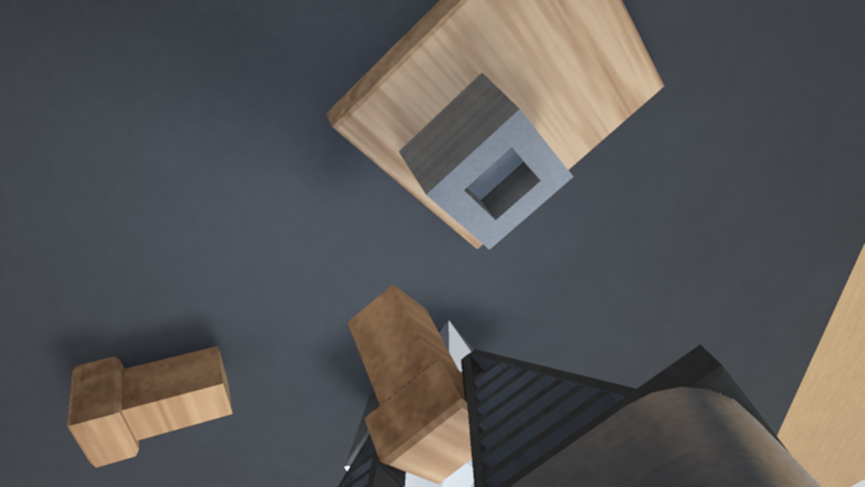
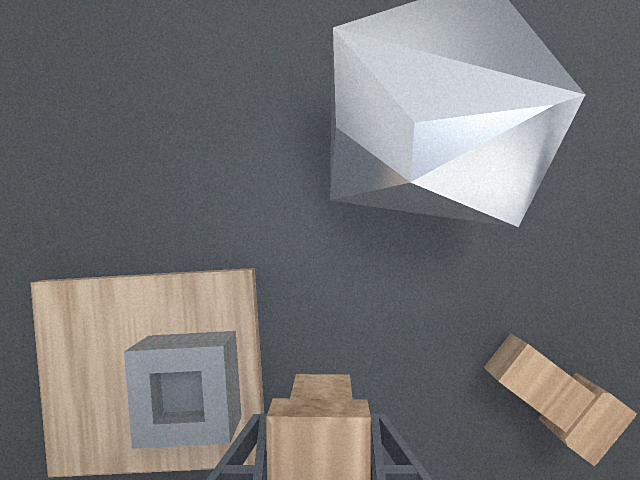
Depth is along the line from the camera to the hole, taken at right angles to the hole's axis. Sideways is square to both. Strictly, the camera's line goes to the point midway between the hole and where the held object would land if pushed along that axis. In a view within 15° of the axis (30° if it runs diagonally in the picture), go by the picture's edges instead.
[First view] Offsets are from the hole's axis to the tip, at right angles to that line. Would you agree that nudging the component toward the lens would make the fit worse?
No
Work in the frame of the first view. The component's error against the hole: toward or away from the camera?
Away
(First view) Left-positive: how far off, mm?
37.9 mm
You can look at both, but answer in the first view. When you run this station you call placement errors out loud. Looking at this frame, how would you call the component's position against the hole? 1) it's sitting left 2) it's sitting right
1
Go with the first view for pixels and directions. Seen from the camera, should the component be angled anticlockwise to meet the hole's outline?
Yes
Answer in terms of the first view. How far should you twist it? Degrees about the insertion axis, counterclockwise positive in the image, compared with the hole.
+3
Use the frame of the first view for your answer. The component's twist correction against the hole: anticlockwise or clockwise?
The twist correction is anticlockwise.
